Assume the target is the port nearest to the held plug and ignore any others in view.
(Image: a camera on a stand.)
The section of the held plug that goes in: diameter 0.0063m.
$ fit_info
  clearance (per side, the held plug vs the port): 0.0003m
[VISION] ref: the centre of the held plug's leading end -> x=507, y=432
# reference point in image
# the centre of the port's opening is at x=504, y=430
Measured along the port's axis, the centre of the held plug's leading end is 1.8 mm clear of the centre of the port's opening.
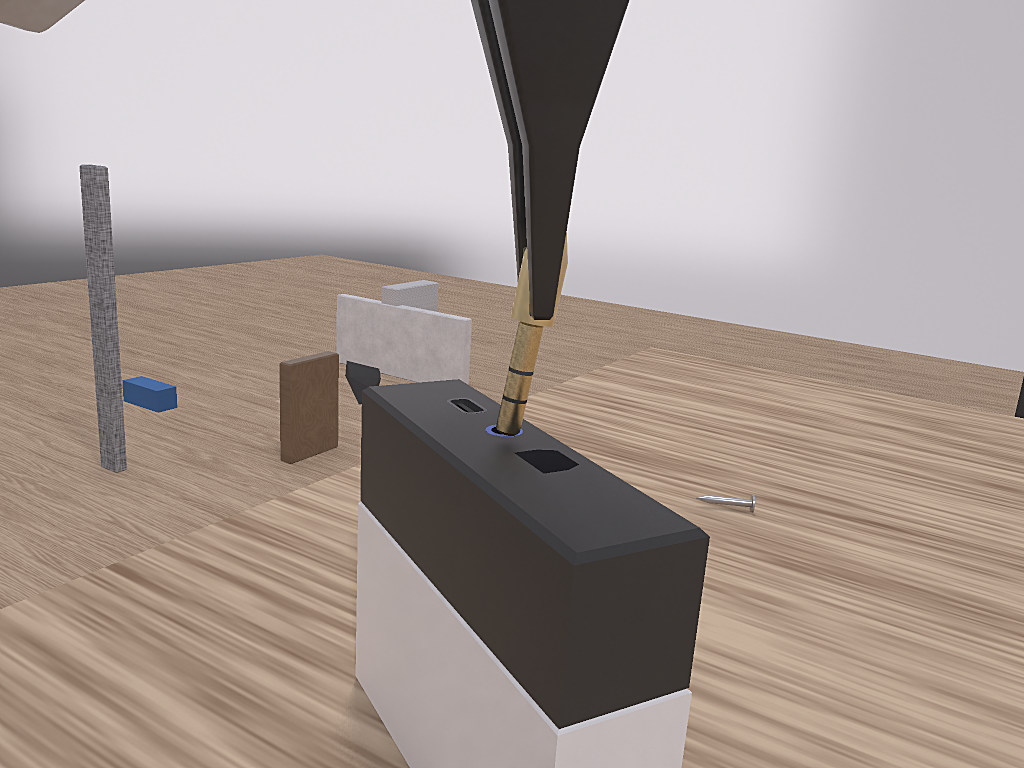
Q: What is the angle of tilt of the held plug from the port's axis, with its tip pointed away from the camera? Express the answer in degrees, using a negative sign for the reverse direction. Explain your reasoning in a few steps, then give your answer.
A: Tip at x=507, y=432
20 mm back along its center line: x=523, y=358
If it were straight, that would be at x=512, y=357
The difference has a component of 0.6 px away from the camera
At about 0.97 px/mm, that's 0.6 / 0.97 = 0.6 mm
Its top leans asin(0.6 / 20) = 2° that way, so its tip points towards the camera
=> -2
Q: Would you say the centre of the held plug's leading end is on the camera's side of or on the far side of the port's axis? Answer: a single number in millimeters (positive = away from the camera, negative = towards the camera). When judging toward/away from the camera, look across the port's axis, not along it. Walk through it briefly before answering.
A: Tip at x=507, y=432, port at x=504, y=430
Gap along the axis ≈ 1.8 mm
Pushed straight in, it lands at x=506, y=439
Its miss has a component of 8.8 px towards the camera
Scale that way ≈ 1.26 px/mm
Offset = 8.8 / 1.26 = 7.0 mm
=> -7.0
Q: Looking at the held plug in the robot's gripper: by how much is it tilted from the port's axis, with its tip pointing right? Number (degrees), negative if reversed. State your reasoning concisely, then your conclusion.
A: Tip at x=507, y=432
20 mm back along its center line: x=523, y=358
If it were straight, that would be at x=512, y=357
The difference has a component of 11.6 px right
At about 3.97 px/mm, that's 11.6 / 3.97 = 2.9 mm
Its top leans asin(2.9 / 20) = 8° that way, so its tip points left
=> -8
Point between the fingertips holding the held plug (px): x=535, y=311
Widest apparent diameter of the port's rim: 26 px
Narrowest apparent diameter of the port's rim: 8 px
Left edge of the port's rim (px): x=491, y=429
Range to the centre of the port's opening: 22.9 cm
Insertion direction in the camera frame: [-0.06, 0.96, 0.27]
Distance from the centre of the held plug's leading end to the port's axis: 7.0 mm
